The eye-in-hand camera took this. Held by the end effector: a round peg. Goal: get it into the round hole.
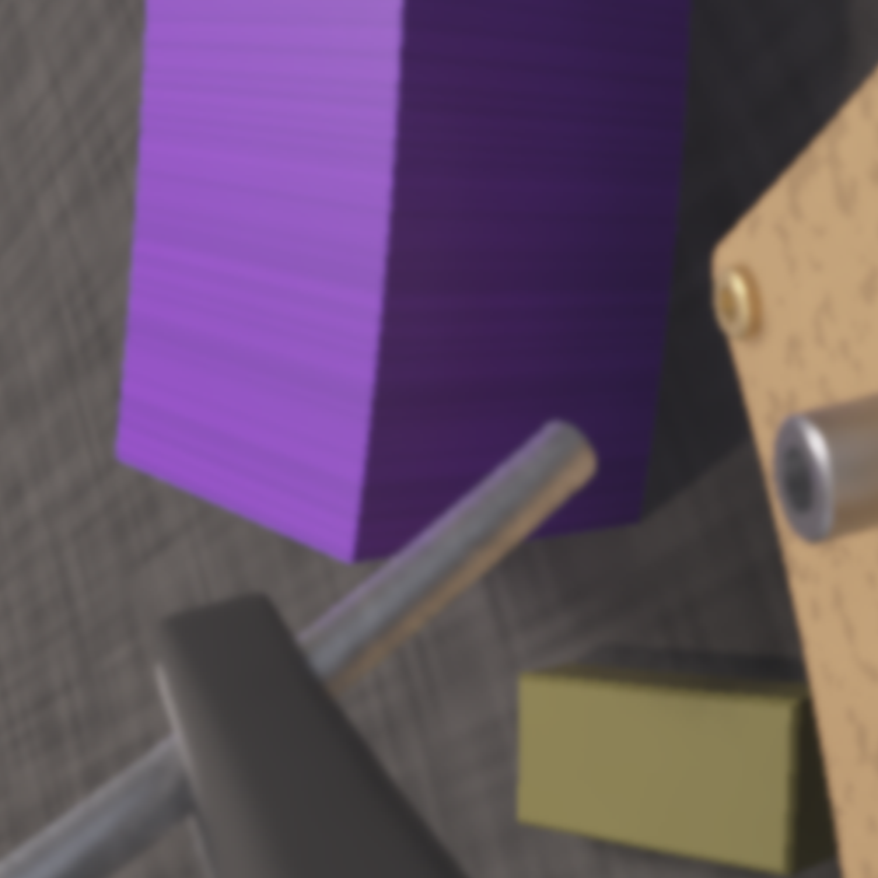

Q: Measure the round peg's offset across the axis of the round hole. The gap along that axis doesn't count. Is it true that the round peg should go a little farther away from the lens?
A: Yes
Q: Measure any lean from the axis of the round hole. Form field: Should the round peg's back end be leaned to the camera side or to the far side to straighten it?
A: The back end should be leaned 21° to the far side.
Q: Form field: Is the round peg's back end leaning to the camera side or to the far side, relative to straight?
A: The back end leans 21° to the camera side.
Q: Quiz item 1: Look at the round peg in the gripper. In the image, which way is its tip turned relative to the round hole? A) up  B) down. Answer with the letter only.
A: A
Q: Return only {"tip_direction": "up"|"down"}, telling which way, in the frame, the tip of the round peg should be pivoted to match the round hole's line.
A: {"tip_direction": "down"}
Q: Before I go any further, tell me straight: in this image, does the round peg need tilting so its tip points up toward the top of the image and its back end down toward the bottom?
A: No
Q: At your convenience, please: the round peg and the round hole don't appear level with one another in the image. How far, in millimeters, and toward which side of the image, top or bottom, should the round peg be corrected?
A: Toward the bottom, 5.2 mm
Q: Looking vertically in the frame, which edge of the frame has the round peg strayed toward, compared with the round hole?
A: The top edge
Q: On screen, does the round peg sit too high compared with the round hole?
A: Yes
